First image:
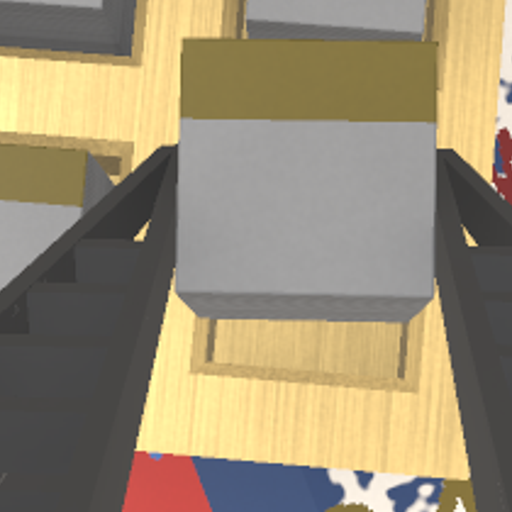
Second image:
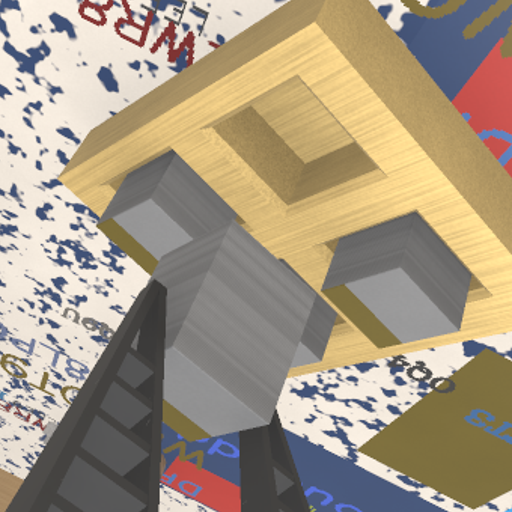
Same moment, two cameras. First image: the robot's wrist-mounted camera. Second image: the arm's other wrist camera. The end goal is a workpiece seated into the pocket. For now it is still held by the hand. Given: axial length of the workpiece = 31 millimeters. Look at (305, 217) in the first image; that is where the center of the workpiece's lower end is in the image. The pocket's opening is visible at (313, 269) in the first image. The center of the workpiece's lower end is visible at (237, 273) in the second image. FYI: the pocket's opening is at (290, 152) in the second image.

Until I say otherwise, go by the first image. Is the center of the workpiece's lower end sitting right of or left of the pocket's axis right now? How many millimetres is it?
Left, 1.2 mm
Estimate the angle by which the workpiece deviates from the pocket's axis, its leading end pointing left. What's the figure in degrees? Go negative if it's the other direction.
0
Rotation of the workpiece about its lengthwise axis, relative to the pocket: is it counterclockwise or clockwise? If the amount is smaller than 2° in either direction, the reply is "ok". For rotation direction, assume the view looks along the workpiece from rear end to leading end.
Counterclockwise
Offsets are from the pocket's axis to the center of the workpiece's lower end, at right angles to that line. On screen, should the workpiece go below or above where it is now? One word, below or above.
below
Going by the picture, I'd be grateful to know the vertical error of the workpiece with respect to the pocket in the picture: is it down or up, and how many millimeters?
Up, 1.9 mm
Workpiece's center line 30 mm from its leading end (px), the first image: (306, 168)
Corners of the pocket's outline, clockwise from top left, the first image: (222, 162), (421, 178), (405, 378), (204, 361)
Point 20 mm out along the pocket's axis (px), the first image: (314, 251)
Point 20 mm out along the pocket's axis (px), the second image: (263, 212)
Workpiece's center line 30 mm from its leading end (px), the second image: (184, 392)
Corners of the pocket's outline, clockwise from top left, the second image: (208, 132), (296, 84), (376, 174), (285, 211)
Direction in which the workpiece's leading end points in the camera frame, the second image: [0.36, -0.70, 0.61]
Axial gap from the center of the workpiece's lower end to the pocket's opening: 36.5 mm
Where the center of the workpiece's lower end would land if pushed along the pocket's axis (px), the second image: (288, 159)
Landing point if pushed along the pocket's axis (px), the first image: (304, 256)
